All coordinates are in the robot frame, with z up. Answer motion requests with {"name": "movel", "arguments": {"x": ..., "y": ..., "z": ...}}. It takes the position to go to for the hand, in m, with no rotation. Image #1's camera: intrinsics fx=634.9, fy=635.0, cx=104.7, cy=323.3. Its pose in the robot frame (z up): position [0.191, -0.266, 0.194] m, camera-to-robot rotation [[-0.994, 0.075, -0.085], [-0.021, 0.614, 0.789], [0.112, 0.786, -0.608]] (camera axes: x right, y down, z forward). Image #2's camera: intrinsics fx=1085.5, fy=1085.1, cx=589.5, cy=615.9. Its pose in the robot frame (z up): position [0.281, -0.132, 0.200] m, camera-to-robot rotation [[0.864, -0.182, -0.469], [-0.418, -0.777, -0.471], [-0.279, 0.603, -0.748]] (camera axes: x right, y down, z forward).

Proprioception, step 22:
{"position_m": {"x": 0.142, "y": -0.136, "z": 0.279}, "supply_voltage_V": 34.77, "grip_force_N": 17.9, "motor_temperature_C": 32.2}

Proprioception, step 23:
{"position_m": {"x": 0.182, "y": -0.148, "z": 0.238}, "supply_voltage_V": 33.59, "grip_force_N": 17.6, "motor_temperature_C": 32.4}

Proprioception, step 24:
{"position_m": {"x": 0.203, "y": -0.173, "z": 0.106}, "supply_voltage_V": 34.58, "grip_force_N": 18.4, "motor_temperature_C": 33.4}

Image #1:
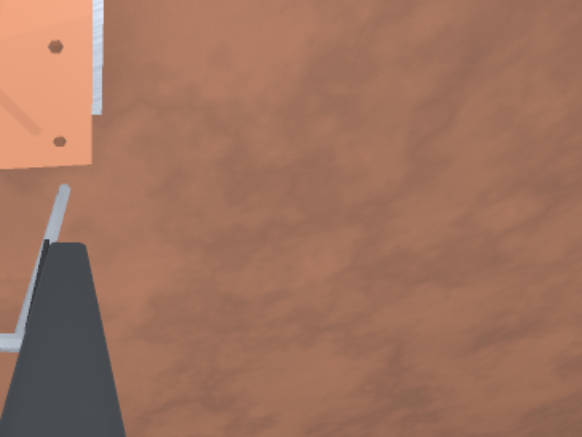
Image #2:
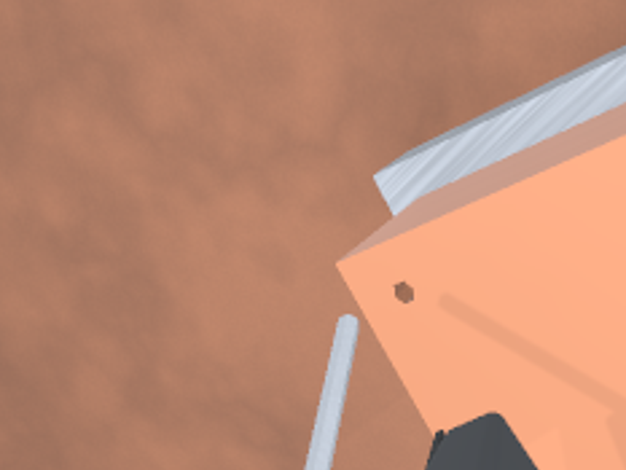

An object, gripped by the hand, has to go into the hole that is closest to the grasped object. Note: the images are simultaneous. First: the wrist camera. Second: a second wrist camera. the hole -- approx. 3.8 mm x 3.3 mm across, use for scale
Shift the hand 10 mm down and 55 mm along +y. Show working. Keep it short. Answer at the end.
Now at {"x": 0.203, "y": -0.173, "z": 0.106}
Move by {"x": 0.000, "y": 0.055, "z": -0.010}
x: 0.203 + 0.000 = 0.203
y: -0.173 + 0.055 = -0.118
z: 0.106 - 0.010 = 0.096
Answer: {"name": "movel", "arguments": {"x": 0.203, "y": -0.118, "z": 0.096}}
